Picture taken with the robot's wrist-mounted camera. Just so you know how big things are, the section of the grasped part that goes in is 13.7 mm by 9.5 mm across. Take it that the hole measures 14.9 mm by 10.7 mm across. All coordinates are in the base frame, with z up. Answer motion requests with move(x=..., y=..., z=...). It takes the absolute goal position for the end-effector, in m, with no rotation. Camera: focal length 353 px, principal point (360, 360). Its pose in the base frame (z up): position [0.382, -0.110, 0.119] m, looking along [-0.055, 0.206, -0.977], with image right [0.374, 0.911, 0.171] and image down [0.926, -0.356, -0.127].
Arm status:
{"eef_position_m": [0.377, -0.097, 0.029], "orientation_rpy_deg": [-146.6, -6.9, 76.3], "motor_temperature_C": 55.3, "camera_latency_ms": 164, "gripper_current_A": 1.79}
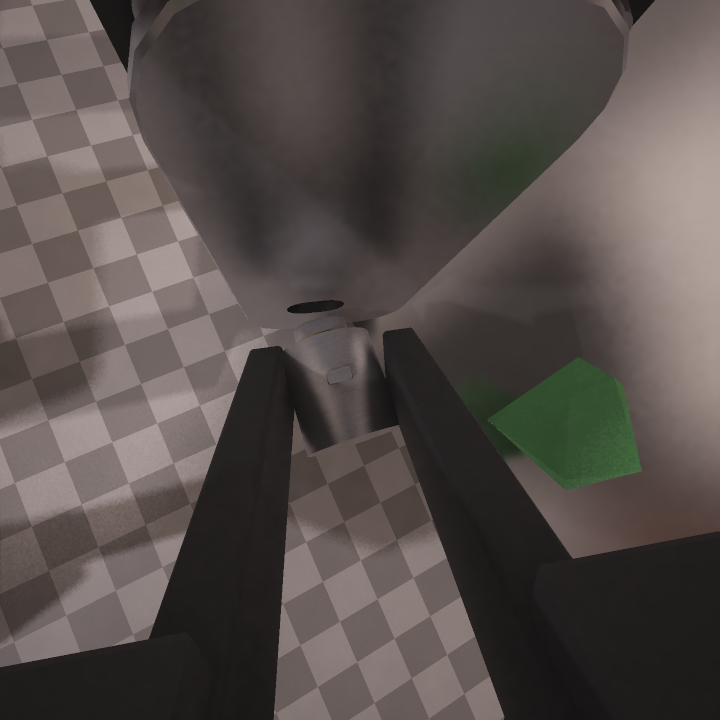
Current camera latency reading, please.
164 ms

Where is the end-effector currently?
[0.377, -0.097, 0.029]

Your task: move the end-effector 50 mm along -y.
move(x=0.377, y=-0.147, z=0.029)
